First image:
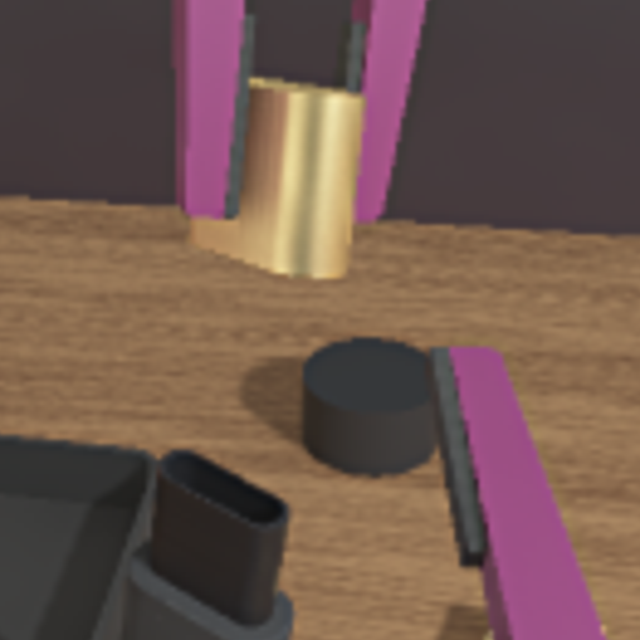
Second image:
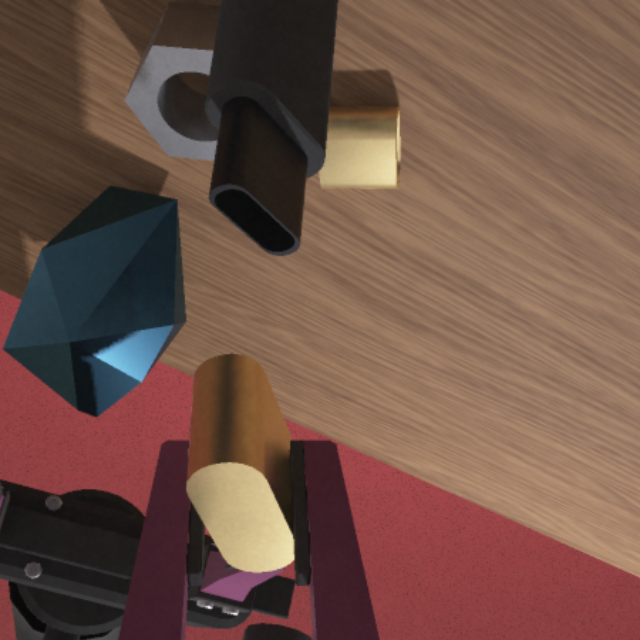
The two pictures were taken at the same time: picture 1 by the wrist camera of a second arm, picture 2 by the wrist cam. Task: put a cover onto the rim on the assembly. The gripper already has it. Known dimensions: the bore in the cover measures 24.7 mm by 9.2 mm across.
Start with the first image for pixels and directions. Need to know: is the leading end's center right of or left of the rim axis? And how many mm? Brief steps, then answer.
Leading end at [265, 258], rim at [223, 488]
Gap along the axis ≈ 42.7 mm
Pushed straight on, it lands at [233, 480]
Its miss has a component of 8.9 px right
Scale that way ≈ 6.19 px/mm
Offset = 8.9 / 6.19 = 1.4 mm
Answer: right, 1.4 mm
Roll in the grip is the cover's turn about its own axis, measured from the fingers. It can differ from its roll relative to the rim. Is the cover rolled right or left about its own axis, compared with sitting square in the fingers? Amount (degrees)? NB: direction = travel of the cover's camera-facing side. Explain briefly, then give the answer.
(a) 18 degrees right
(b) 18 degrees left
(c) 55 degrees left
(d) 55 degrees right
Across its leading end, its midline runs from [231, 260] to [297, 255]
Square in the fingers, that would run from [225, 257] to [304, 258]
So it's rolled about 18° right
Answer: a
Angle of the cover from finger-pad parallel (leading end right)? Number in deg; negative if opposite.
0
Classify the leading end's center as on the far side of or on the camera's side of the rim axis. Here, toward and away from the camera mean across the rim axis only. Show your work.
The first image: leading end at [265, 258], rim at [223, 488]
The second image: leading end at [244, 411], rim at [255, 222]
Let g be the gap along the axis, d the offset away from the first image's camera, and s the offset to the right in the first image
s ≈ 1.4 mm
In the first image it looks 33.4 mm out along the axis: 0.75 g + 0.67 d = 33.4
In the second image it looks 32.6 mm out along the axis: 0.79 g - 0.58 d + 0.2 s = 32.6
Solving: g = 42.5 mm, d = 2.2 mm
Answer: far side
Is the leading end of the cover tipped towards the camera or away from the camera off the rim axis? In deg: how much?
towards, 21 degrees
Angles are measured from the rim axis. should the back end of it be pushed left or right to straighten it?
right
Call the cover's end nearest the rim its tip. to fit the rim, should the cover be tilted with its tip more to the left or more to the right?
left
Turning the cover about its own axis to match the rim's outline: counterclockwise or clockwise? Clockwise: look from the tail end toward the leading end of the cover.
counterclockwise
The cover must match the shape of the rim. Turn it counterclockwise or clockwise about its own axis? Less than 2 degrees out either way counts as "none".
counterclockwise
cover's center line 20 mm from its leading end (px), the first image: [278, 118]
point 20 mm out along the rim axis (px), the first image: [237, 390]
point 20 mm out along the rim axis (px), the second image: [245, 306]
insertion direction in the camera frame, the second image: [0.10, -0.90, 0.42]
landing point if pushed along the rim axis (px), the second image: [267, 217]
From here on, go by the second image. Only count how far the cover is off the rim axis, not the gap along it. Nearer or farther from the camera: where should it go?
farther
